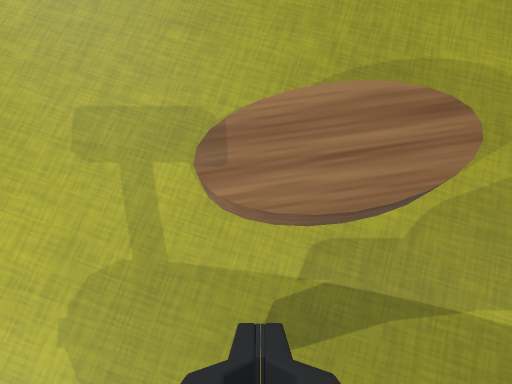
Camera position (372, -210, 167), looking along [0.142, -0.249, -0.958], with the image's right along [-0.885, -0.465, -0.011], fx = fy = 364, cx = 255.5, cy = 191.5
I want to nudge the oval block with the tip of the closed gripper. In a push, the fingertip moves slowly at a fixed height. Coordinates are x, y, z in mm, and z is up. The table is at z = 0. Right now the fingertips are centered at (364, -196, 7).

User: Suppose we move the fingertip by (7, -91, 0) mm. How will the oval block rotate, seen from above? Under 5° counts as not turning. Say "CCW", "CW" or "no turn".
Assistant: no turn

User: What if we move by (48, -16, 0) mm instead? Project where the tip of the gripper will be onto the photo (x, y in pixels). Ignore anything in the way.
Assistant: (181, 251)
